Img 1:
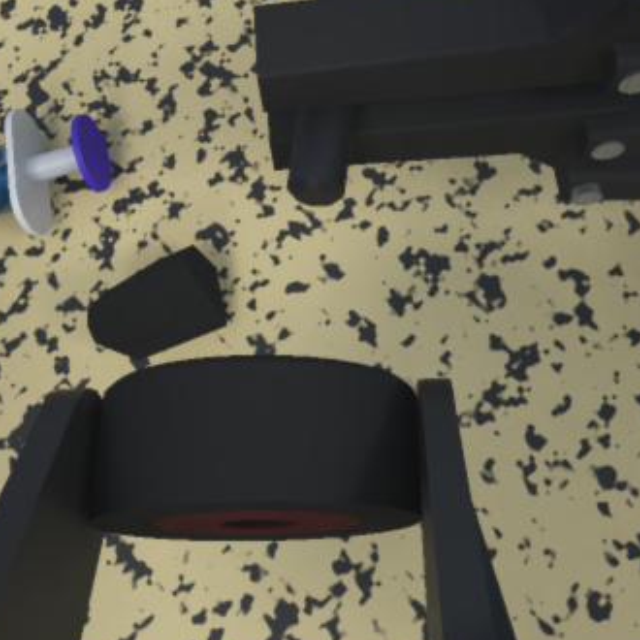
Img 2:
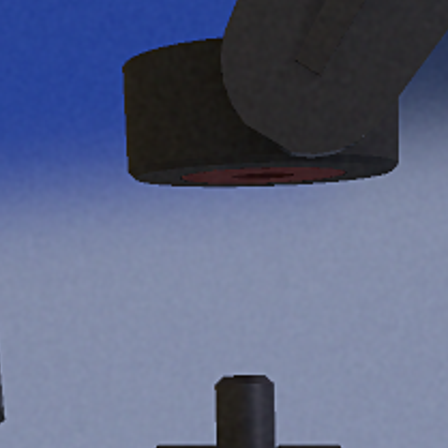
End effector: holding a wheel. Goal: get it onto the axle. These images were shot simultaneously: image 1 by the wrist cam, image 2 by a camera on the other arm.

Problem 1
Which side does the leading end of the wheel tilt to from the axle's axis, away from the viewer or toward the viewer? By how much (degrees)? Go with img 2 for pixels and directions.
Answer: away, 7 deg
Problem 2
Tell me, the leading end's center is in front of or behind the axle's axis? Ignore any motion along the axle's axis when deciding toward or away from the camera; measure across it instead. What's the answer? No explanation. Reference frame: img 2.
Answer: behind
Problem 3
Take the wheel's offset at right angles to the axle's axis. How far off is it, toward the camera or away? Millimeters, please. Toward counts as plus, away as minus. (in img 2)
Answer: -2 mm
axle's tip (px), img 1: (314, 198)
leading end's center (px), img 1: (262, 394)
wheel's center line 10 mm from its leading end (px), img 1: (259, 492)
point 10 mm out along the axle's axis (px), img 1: (303, 275)
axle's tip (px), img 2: (244, 375)
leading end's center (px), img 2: (263, 176)
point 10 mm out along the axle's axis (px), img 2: (241, 294)
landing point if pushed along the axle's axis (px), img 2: (269, 375)
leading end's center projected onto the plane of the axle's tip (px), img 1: (294, 186)
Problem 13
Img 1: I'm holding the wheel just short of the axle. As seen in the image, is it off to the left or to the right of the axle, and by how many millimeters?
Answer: To the left, 3 mm
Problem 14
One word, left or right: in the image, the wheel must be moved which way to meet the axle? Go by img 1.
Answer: right
